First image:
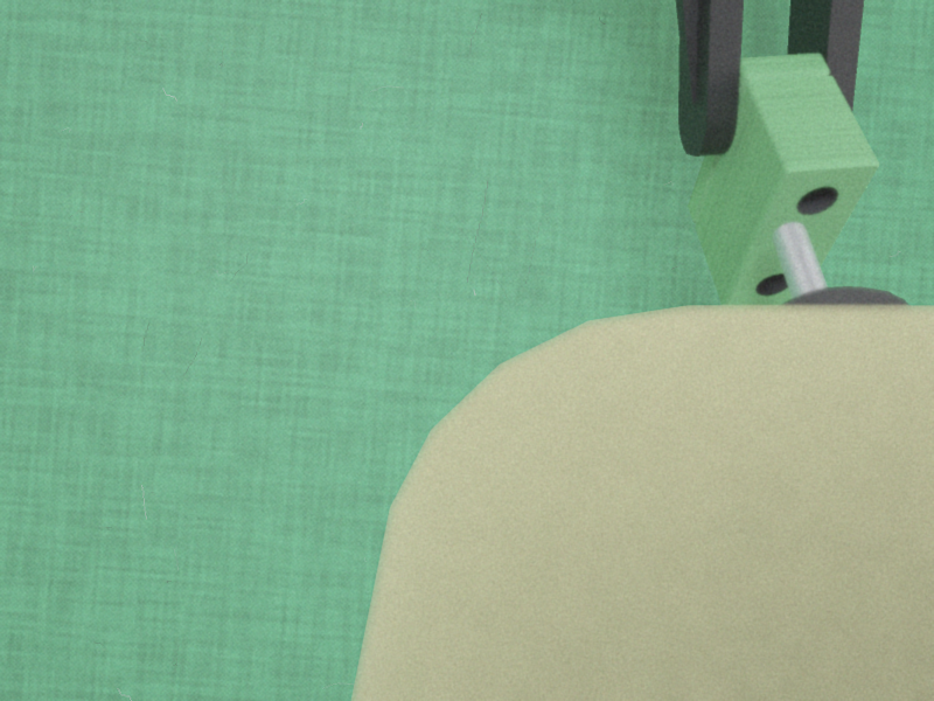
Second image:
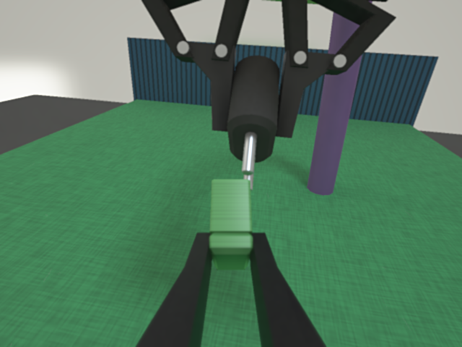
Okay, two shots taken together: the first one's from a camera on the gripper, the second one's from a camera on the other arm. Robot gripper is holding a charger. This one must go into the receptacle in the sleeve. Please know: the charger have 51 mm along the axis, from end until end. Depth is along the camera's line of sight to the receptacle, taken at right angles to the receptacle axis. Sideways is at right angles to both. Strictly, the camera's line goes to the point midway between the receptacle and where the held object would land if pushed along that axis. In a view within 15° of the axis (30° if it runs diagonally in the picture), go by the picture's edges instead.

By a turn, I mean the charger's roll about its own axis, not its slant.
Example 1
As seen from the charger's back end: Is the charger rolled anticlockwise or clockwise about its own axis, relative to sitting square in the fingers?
clockwise
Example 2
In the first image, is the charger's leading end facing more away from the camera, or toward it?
away
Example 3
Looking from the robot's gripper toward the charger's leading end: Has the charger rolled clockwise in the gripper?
yes
